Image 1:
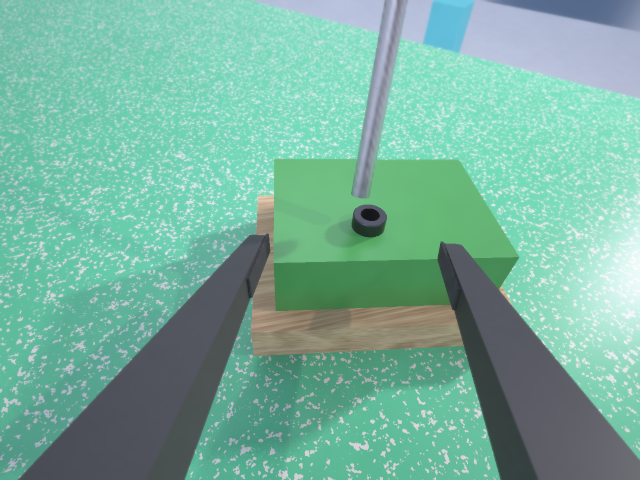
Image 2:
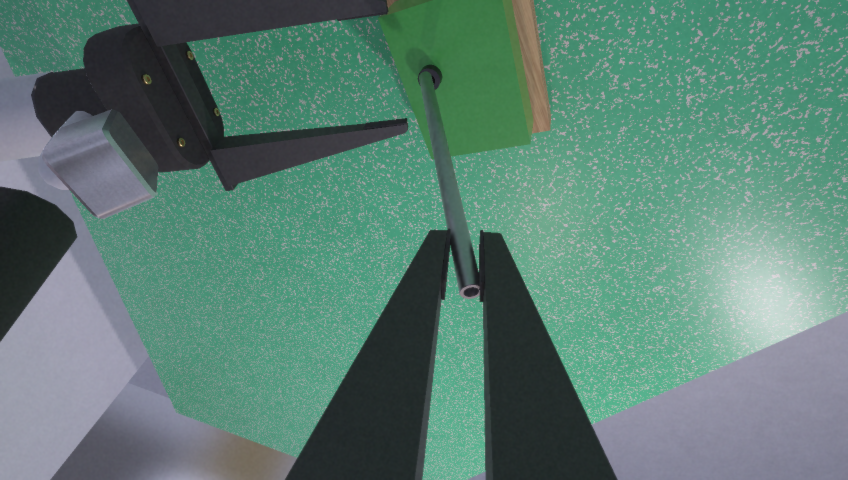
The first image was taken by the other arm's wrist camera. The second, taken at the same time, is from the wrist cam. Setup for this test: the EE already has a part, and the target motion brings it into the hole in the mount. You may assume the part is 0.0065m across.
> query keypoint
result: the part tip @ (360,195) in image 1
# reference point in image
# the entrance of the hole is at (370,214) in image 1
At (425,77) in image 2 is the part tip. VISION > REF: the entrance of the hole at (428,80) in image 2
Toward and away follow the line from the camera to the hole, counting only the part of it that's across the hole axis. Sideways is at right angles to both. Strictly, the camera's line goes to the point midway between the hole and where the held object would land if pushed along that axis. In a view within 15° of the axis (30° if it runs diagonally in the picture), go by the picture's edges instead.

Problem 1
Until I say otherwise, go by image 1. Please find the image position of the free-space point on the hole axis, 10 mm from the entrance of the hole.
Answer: (374,192)
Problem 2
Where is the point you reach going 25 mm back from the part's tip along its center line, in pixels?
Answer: (373,120)
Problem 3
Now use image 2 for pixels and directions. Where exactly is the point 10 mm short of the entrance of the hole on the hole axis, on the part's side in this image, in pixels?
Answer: (423,88)
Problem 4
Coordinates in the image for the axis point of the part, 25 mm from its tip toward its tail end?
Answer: (430,100)
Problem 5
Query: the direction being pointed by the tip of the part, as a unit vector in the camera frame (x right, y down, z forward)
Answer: [-0.10, -0.70, 0.71]
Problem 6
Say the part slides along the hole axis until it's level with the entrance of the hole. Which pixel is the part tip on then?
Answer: (428,71)
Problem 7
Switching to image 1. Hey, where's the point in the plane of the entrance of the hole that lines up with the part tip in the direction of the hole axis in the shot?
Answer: (357,211)
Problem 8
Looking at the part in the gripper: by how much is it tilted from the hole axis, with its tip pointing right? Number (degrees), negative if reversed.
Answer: 0
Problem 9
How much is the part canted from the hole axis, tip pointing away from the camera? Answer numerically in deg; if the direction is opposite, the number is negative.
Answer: -20
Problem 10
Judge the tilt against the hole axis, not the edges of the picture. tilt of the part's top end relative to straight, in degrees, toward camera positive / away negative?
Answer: -20°
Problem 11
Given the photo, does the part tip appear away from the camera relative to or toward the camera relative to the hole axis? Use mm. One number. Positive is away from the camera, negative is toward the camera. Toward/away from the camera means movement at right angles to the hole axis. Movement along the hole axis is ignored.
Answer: 0.4
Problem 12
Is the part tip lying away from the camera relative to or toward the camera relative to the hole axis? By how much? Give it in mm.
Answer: 0.4 mm away
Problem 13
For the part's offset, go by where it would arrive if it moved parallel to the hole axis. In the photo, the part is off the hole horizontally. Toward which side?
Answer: The left side
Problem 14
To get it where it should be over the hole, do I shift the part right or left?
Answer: right
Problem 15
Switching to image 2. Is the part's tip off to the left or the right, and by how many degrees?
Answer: The left, 17°
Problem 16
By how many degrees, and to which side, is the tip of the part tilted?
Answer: 17° to the left
